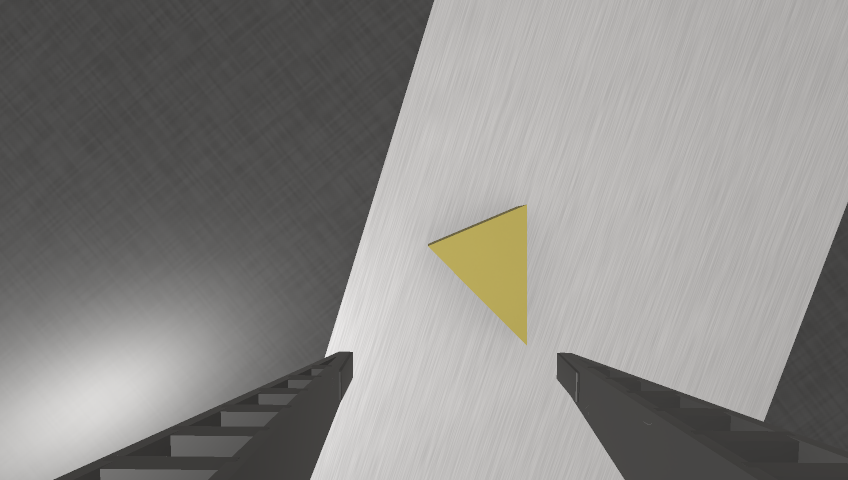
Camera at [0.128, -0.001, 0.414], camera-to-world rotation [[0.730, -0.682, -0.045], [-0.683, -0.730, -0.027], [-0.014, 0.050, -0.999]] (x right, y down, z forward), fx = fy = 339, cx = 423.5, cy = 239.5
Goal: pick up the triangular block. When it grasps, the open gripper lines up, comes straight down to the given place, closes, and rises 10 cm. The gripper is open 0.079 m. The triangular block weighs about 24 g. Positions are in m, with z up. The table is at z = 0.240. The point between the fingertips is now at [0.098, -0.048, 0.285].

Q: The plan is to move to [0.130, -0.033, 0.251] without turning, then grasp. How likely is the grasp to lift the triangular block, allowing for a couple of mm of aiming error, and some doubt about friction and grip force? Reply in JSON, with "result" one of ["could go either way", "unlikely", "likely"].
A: {"result": "likely"}

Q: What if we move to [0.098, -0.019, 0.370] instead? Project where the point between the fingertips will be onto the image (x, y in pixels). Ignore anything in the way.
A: [356, 471]

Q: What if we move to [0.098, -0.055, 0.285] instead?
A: [466, 378]
